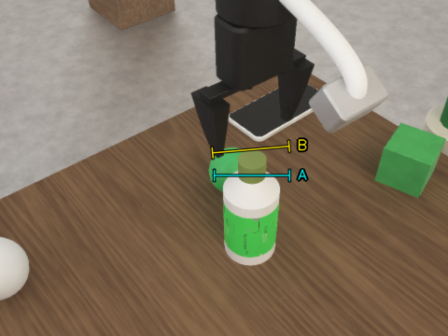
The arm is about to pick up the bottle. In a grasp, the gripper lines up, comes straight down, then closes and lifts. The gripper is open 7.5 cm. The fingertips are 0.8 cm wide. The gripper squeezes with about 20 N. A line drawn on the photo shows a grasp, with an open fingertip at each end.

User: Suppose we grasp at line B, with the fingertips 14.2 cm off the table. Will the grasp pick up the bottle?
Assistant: No
